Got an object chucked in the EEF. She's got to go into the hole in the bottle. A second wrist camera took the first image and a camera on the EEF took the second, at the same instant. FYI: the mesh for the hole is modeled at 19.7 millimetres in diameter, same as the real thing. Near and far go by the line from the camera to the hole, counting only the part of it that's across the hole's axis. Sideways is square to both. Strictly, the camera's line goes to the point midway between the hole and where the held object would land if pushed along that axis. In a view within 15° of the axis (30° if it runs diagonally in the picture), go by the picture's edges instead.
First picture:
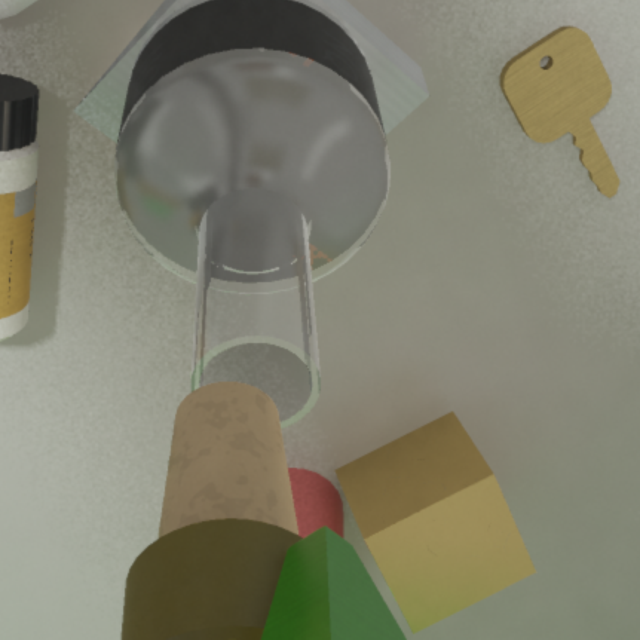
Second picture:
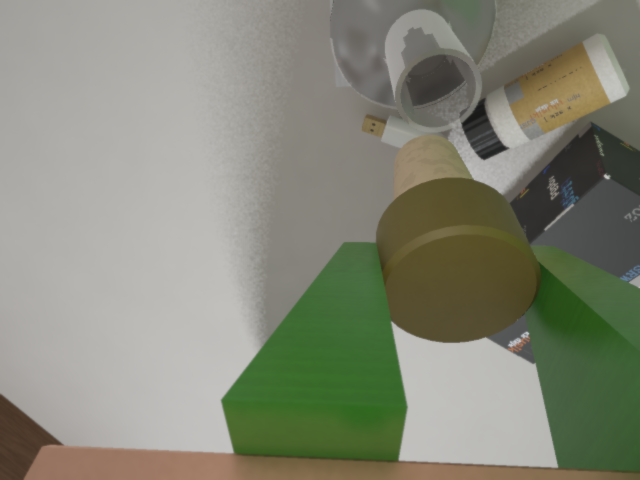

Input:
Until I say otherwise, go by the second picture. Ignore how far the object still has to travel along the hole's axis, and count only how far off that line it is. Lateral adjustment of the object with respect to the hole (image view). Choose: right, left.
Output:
Right

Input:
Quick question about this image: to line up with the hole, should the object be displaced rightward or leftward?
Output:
It should be displaced rightward.

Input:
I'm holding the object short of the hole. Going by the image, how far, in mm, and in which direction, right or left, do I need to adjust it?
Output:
8 mm, right

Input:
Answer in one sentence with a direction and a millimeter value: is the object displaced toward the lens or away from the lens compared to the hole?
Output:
It is displaced 9 mm away from the lens.

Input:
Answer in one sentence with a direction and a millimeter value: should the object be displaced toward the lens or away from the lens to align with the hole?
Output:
It should be displaced 9 mm toward the lens.

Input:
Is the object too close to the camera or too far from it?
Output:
Too far
